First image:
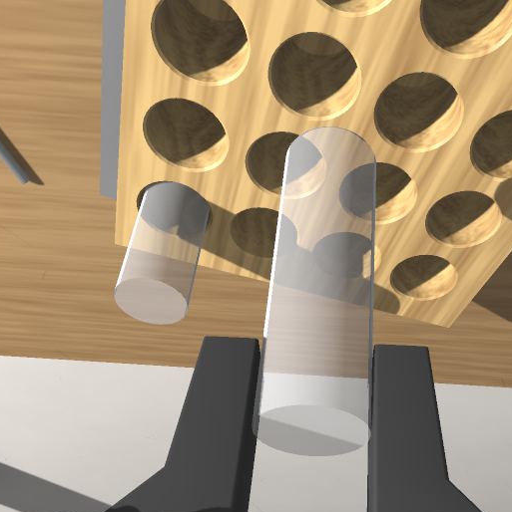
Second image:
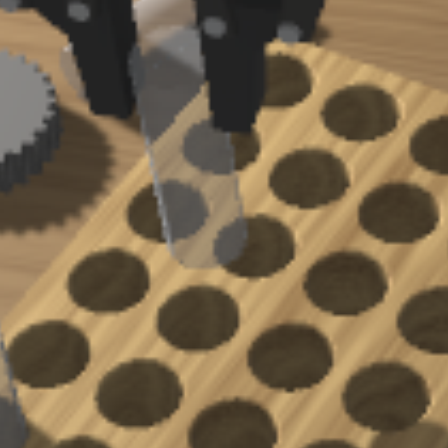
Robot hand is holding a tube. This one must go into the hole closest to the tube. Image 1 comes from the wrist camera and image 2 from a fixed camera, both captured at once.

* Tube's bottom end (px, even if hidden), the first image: [331, 161]
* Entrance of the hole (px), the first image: [314, 79]
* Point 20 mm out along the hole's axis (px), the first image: [309, 135]
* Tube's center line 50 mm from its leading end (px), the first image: [315, 377]
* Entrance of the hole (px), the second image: [199, 318]
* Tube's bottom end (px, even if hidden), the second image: [207, 241]
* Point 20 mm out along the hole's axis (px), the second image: [190, 261]
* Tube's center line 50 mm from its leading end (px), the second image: [178, 89]
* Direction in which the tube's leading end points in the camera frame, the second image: [0.06, 0.63, 0.78]
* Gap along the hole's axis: 27.9 mm
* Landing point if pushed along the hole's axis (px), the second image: [220, 321]
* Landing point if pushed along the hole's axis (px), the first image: [336, 80]
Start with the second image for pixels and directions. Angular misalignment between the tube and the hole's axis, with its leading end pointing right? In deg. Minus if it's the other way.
1
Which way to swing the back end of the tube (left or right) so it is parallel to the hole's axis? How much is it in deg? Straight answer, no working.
Right, 1°
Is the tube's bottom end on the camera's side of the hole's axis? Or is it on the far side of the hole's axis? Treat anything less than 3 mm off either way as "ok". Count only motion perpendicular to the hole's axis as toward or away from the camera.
ok
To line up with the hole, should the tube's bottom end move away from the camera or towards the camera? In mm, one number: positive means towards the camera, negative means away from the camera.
-2.0
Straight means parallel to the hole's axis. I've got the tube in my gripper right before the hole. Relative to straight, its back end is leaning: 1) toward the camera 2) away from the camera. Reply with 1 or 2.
1
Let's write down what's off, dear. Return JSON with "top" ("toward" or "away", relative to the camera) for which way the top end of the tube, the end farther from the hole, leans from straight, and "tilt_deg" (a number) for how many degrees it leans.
{"top": "toward", "tilt_deg": 2}
